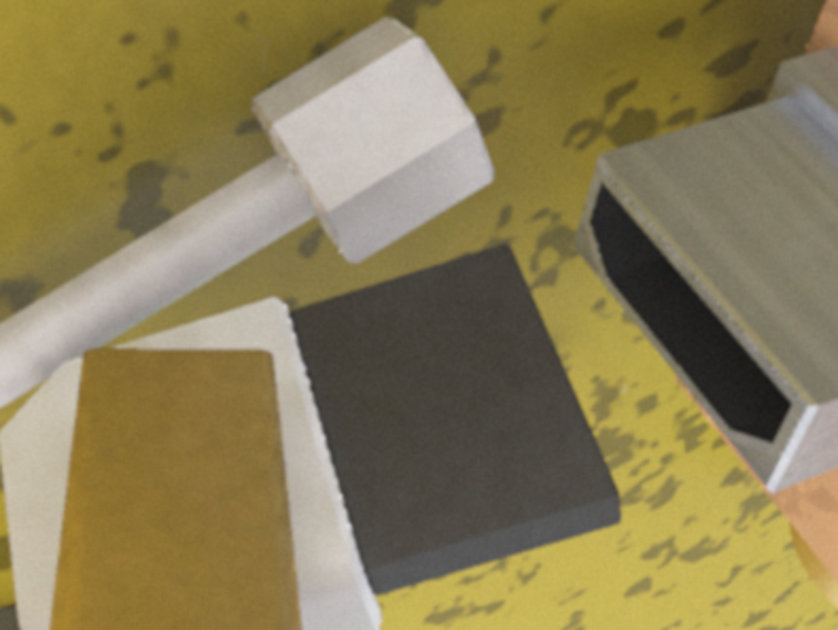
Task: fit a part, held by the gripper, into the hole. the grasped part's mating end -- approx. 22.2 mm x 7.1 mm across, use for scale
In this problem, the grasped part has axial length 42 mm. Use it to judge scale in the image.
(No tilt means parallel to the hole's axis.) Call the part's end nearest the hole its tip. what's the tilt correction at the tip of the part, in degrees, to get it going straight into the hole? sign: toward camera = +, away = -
-20°
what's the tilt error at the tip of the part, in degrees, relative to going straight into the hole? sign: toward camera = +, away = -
+20°
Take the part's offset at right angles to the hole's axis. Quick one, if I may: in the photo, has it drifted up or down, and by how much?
Down, 1.8 mm
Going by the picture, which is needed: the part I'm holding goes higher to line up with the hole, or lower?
higher
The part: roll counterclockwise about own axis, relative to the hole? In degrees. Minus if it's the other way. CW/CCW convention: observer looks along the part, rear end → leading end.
0
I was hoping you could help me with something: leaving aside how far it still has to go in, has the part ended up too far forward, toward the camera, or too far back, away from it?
back
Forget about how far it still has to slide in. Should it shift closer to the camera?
Yes
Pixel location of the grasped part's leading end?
[564, 384]
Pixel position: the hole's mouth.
[677, 317]
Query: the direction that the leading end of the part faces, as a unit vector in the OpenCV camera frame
[0.95, -0.31, -0.06]
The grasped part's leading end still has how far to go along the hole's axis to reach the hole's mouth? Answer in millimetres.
10.1 mm
